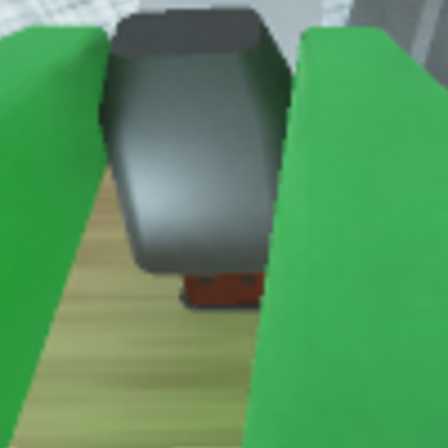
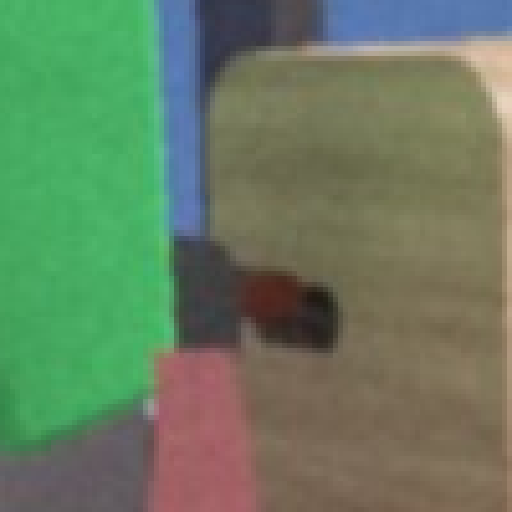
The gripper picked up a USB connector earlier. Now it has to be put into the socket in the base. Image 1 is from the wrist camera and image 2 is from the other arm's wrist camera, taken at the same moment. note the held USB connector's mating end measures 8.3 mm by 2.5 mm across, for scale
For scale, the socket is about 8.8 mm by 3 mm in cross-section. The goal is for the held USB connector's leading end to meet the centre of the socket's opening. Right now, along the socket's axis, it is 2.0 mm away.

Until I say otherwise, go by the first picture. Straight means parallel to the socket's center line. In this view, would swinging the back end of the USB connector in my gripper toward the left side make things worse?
Yes
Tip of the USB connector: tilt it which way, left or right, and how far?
3.8° to the left
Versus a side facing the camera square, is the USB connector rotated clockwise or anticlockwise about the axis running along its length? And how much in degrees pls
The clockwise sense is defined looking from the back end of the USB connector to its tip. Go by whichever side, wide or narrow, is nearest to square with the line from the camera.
12.5° clockwise
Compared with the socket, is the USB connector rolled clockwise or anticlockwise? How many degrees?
1.5° clockwise
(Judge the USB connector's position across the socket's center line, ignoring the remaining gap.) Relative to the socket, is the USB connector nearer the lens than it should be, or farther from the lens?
Nearer
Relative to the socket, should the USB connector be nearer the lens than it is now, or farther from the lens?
Farther
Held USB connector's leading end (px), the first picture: [231, 294]
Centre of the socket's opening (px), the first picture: [232, 293]
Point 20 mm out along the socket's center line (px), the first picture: [220, 130]
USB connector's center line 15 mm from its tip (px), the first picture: [210, 171]
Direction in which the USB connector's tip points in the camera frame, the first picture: [0.07, 0.83, 0.56]
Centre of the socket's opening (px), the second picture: [295, 315]
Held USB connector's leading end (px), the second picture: [265, 288]
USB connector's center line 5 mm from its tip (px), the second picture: [197, 296]
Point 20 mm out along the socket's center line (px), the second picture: [2, 343]
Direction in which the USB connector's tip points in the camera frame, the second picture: [0.84, -0.08, 0.54]
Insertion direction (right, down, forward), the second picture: [0.87, -0.07, 0.48]
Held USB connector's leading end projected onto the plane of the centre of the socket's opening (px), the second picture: [293, 286]
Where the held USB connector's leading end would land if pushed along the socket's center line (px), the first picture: [232, 309]
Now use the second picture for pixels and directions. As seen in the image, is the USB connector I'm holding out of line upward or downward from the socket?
upward
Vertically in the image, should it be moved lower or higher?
Lower
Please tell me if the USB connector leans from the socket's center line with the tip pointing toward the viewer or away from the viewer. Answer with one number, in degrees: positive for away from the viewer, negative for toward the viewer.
3.8
